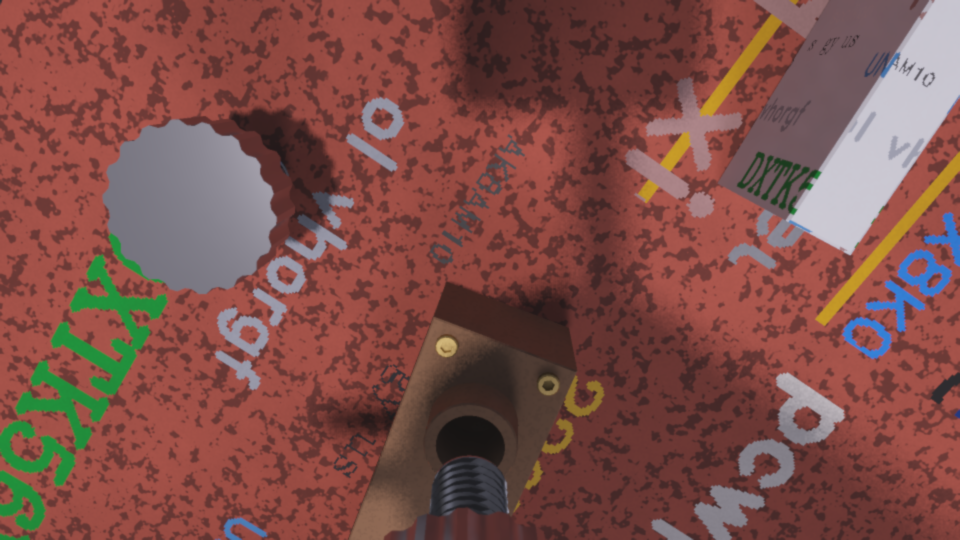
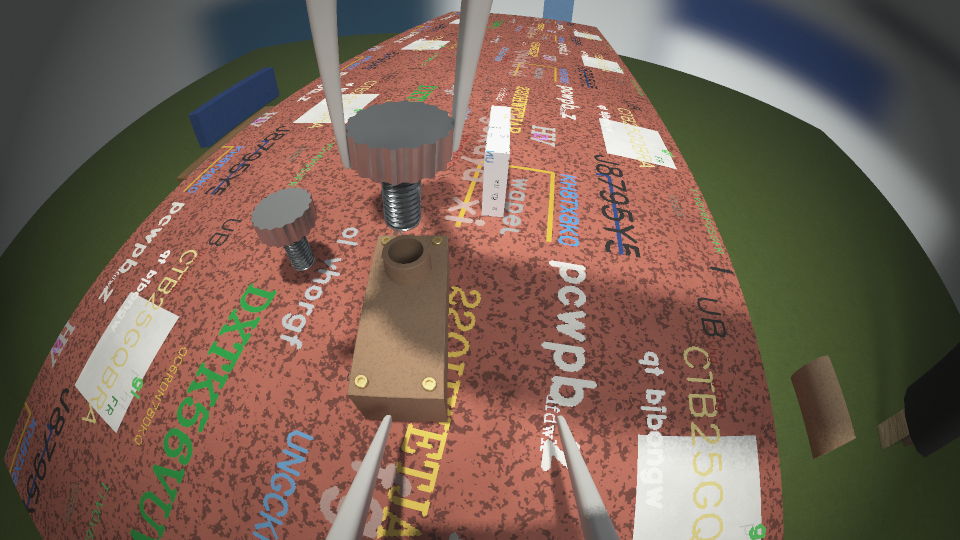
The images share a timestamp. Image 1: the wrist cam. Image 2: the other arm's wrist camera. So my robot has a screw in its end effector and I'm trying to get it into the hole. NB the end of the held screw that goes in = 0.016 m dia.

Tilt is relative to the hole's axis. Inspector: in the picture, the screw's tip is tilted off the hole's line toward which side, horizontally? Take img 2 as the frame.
Left

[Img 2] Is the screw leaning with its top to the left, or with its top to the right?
Top to the right

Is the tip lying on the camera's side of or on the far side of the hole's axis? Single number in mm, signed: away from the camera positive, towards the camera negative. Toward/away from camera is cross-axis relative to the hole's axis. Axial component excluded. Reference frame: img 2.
1

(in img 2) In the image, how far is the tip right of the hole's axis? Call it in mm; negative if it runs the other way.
1

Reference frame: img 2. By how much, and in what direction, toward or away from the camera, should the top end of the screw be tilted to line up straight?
3° away from the camera
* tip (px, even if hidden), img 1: (469, 485)
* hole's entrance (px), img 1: (470, 447)
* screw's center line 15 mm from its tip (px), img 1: (468, 533)
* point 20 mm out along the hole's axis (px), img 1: (463, 495)
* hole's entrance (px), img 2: (405, 250)
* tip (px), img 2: (402, 219)
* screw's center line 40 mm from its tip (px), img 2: (399, 136)
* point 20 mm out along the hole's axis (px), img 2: (400, 217)
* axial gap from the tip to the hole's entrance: 18 mm
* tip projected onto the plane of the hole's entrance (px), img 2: (407, 248)
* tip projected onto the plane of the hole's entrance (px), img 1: (474, 444)

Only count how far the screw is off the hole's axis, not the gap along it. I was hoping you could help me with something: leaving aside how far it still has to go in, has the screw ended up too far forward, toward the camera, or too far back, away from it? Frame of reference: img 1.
forward

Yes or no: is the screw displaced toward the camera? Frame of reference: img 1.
Yes
